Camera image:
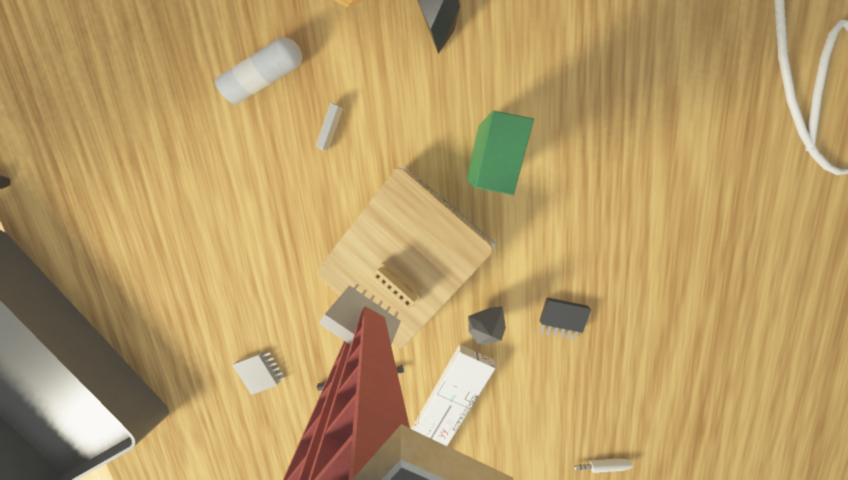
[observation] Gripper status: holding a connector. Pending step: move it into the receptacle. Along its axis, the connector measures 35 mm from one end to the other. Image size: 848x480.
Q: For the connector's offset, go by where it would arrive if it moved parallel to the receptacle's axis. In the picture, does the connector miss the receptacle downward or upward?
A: It misses upward in the picture.

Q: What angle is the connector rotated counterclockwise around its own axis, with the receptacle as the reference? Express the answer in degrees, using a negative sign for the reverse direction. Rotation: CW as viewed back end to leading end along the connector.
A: 4
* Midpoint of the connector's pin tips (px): (377,299)
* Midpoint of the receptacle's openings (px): (392,289)
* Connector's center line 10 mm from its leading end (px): (371,308)
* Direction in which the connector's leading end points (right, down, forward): [0.15, -0.31, 0.94]
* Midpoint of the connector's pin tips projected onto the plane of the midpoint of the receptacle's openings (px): (395,280)
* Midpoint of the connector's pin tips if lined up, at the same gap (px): (374,309)
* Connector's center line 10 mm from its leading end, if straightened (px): (370,305)
